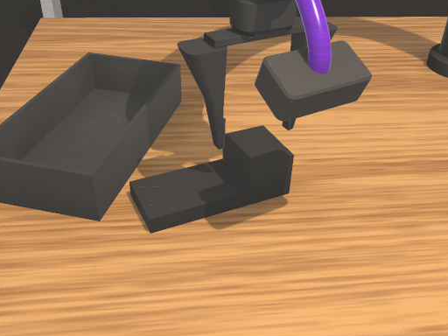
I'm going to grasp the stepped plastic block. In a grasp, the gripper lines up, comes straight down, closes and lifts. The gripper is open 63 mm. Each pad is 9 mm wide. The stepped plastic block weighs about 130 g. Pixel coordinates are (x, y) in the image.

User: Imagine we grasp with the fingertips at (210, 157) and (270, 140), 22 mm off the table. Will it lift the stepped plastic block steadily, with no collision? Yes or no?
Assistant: Yes
